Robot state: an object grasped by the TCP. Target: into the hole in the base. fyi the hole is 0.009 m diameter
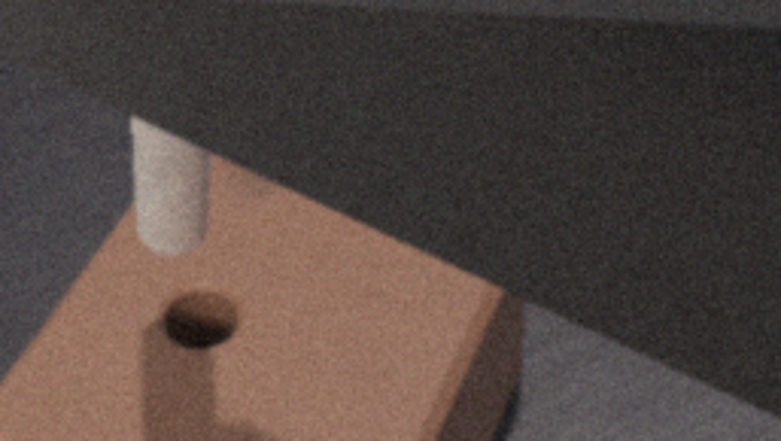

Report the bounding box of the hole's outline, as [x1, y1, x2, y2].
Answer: [162, 286, 237, 345]

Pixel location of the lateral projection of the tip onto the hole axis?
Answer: (188, 228)

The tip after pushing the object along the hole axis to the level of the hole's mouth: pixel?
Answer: (185, 310)

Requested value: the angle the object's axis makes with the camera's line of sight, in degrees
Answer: 30°

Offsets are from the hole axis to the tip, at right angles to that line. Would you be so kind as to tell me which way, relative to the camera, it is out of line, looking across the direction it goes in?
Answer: Away from the camera

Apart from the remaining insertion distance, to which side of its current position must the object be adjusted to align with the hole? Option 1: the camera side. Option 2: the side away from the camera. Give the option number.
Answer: 1

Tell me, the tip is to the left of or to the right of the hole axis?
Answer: left

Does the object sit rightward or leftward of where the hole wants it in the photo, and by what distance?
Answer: Leftward, 1.7 mm

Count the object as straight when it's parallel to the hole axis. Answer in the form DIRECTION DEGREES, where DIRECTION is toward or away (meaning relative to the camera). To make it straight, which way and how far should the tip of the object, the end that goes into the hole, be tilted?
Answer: toward 14

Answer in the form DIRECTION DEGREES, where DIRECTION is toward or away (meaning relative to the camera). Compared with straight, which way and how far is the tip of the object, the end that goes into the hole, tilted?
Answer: away 14

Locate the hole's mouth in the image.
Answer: (200, 315)

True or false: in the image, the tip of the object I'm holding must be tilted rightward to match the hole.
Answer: True

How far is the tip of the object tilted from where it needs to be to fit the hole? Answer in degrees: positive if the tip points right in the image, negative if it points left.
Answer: -4°

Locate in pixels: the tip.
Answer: (172, 223)

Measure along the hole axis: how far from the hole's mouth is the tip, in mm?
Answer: 14.8 mm
